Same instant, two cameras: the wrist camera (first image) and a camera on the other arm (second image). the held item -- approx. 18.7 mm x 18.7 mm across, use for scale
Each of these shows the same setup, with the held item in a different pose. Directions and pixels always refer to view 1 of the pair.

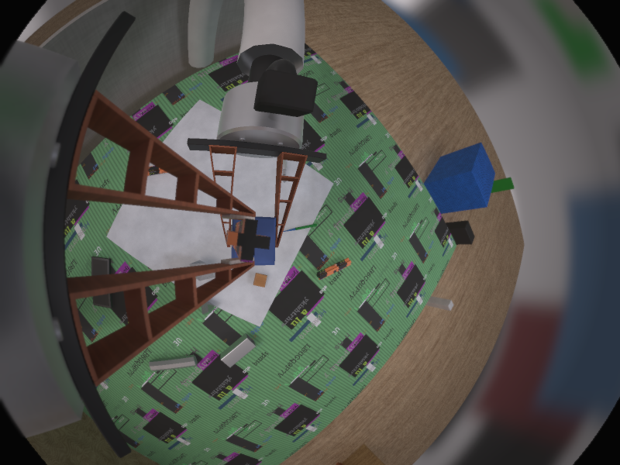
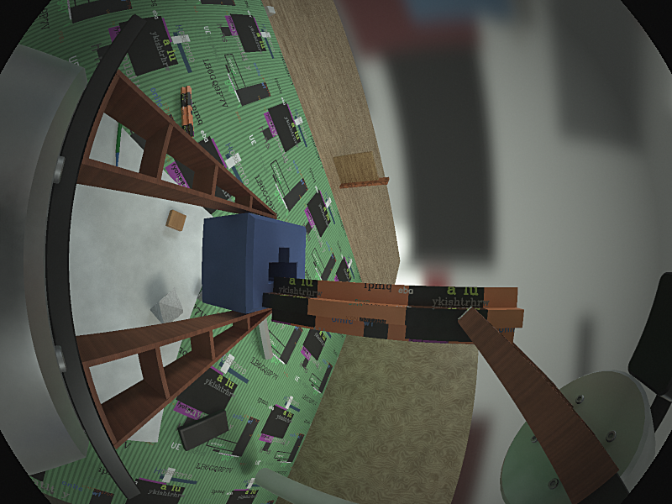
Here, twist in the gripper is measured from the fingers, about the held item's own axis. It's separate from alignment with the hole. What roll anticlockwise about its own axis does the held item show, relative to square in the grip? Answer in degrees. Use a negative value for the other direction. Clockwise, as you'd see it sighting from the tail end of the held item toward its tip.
-5.8
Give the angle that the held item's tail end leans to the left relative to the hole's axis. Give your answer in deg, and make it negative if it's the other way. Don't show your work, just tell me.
0.1
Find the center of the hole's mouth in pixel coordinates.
[250, 242]

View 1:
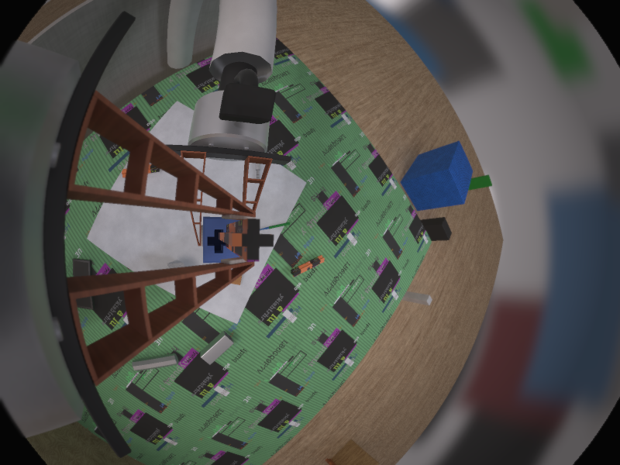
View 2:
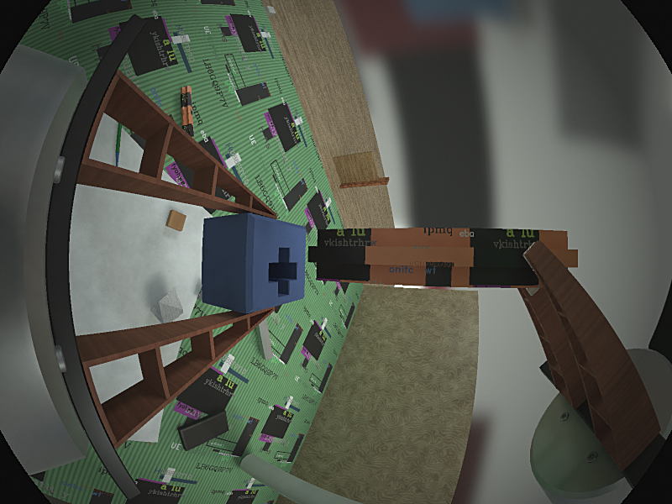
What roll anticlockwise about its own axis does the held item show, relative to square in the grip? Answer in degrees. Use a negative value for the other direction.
0.0
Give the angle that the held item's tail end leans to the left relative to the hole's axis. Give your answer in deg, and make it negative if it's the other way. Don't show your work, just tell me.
0.0
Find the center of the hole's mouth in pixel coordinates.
[218, 241]

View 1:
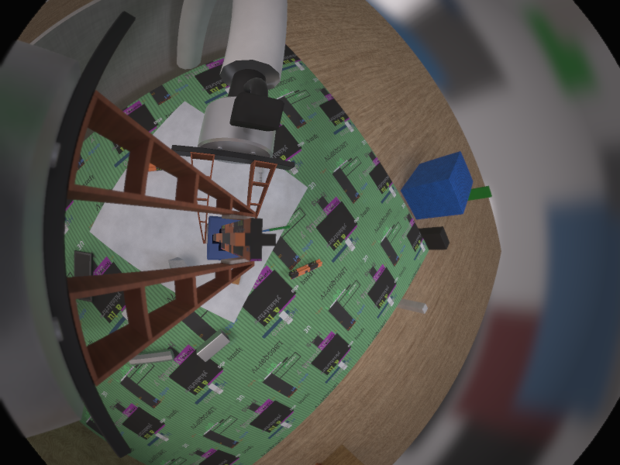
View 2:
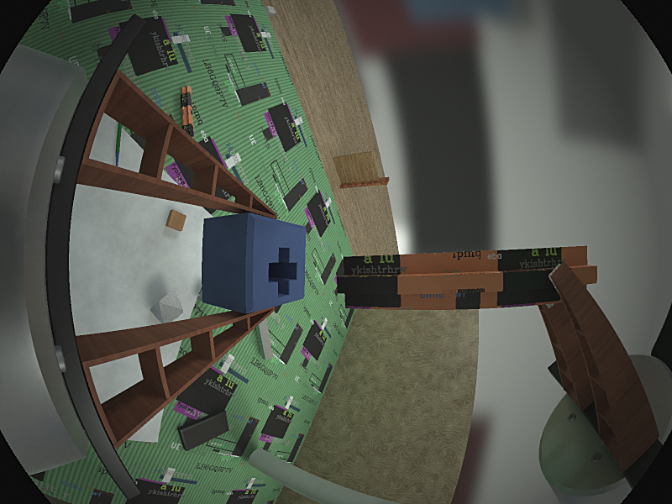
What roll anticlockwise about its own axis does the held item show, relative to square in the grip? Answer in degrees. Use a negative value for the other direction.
0.0
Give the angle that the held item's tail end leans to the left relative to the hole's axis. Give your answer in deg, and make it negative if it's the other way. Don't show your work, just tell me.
-3.3
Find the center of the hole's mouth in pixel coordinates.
[223, 239]
